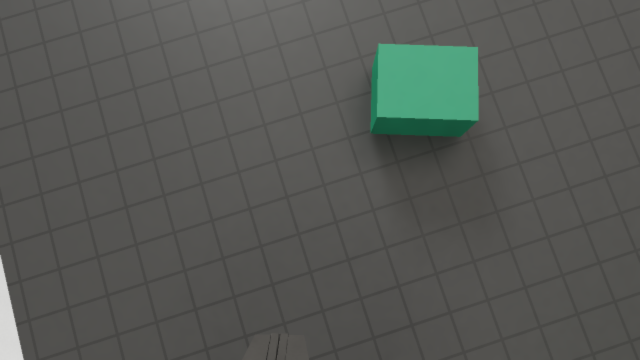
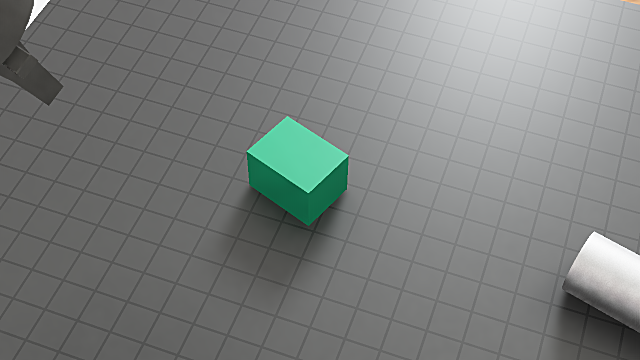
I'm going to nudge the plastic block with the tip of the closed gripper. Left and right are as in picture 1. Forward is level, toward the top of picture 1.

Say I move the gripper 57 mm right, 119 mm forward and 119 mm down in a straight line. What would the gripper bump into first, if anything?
The plastic block
